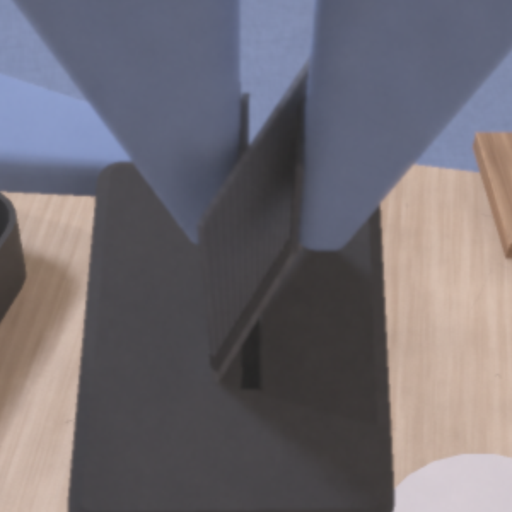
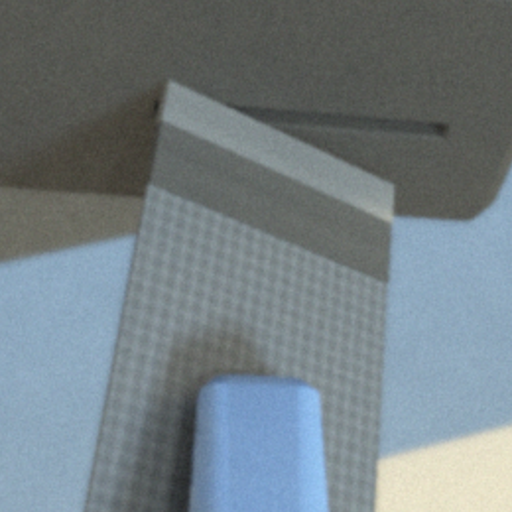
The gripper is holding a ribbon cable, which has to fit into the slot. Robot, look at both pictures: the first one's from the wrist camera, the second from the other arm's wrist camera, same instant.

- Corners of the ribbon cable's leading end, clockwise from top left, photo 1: (307, 225), (313, 228), (218, 381), (212, 378)

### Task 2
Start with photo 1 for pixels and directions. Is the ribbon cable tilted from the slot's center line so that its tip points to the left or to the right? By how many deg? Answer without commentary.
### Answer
0.2° right
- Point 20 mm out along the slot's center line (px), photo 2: (293, 334)
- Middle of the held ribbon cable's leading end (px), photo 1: (264, 300)

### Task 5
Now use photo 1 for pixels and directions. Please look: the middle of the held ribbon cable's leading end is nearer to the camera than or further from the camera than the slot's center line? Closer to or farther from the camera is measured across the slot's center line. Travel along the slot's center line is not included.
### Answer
Nearer

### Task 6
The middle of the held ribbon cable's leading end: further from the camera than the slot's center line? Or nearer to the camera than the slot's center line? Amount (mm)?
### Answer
1 mm nearer

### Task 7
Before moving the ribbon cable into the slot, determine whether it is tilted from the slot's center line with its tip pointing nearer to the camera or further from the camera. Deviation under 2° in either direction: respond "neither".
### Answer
Further

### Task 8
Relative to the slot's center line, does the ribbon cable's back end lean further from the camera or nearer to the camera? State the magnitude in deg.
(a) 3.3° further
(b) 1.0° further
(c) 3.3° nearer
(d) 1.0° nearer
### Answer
c
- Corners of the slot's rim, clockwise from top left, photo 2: (154, 100), (447, 125), (442, 139), (153, 115)
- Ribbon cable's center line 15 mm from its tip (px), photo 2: (266, 292)
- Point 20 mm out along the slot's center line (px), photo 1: (251, 219)

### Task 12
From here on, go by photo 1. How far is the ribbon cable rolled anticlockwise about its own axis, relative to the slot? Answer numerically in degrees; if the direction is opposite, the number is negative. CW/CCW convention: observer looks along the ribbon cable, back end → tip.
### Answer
-29.6

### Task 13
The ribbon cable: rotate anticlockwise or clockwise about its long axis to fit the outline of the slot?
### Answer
Anticlockwise
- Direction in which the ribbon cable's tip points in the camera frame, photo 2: [0.05, -0.78, 0.62]

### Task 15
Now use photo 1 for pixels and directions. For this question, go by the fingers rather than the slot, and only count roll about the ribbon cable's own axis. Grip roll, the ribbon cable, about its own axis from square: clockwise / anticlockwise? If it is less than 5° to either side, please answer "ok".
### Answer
Clockwise
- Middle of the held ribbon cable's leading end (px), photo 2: (284, 137)
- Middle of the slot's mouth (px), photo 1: (251, 294)
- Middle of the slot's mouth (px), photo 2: (301, 120)

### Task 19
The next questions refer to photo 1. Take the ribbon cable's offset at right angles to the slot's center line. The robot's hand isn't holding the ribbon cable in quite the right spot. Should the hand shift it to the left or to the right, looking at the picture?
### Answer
It should shift it to the left.

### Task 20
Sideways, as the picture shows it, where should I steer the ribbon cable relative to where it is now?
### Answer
Further left
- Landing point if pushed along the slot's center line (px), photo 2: (284, 129)
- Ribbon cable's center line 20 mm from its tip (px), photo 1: (266, 236)
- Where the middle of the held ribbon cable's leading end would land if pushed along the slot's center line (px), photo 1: (264, 303)
